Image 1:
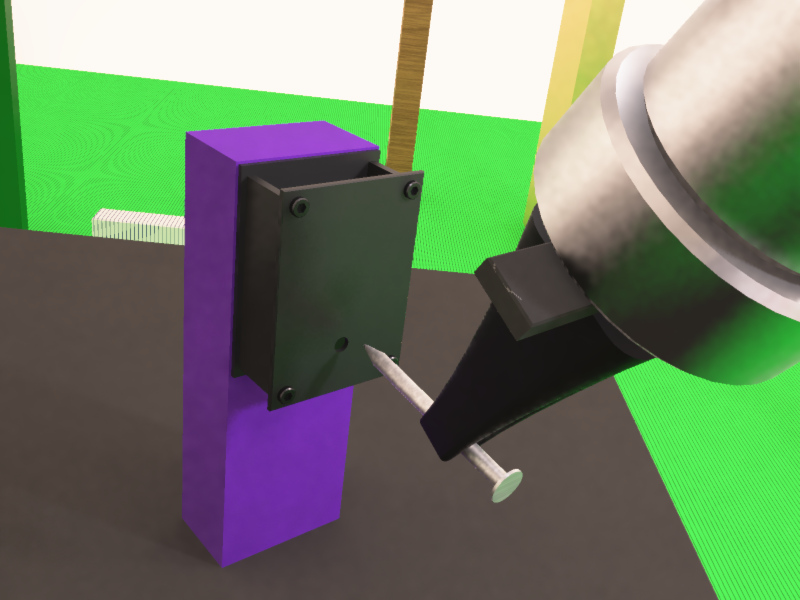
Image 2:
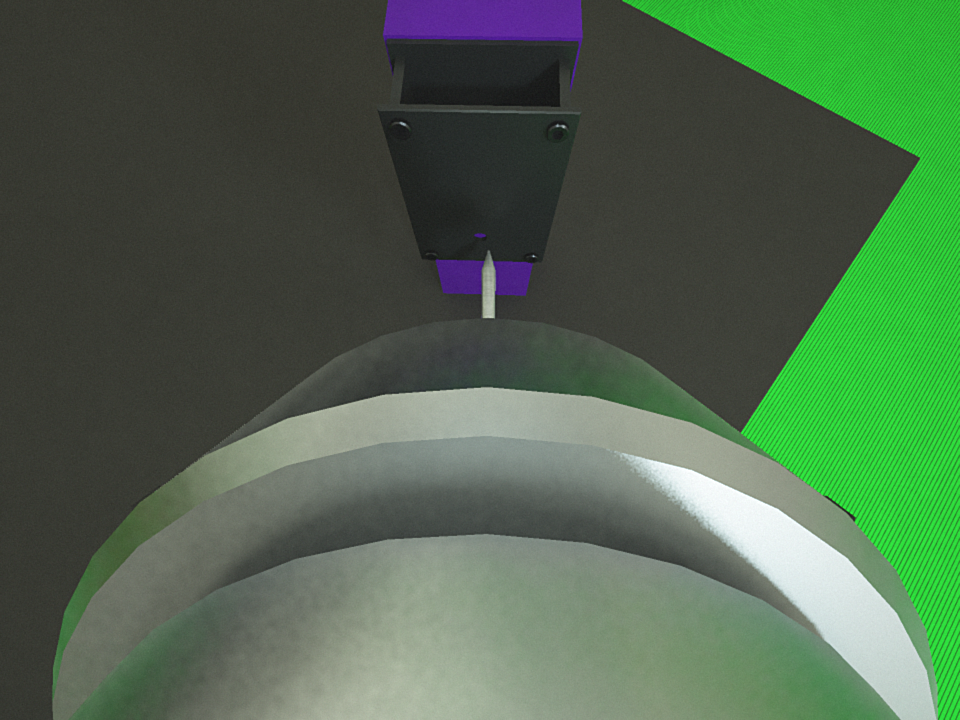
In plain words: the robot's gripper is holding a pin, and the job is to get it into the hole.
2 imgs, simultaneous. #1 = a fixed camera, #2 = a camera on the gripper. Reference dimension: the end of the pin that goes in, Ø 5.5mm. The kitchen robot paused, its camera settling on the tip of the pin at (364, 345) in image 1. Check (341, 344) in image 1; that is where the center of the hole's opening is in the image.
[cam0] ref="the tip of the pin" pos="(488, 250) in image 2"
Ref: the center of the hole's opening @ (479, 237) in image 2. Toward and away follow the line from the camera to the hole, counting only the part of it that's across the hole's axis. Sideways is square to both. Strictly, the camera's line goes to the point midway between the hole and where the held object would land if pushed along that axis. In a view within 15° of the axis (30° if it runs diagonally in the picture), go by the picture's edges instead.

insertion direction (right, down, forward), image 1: [-0.63, -0.40, 0.67]
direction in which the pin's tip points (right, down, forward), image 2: [0.01, -1.00, 0.10]

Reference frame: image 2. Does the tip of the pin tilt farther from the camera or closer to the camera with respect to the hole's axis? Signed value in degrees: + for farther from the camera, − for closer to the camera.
-11

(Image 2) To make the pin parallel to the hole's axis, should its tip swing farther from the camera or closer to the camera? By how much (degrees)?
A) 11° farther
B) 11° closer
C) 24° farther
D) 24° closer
A
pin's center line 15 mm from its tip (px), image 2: (488, 287)
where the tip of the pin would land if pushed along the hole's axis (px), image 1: (351, 335)

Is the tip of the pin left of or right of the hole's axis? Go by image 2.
right

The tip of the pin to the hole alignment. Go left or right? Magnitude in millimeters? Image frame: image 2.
4 mm left
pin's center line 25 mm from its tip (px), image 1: (410, 390)
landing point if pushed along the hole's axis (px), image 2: (489, 233)
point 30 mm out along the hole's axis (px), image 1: (395, 385)

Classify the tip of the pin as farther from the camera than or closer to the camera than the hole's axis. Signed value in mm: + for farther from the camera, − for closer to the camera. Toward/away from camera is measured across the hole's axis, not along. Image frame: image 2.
-3

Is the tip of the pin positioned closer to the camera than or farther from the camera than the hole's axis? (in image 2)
closer
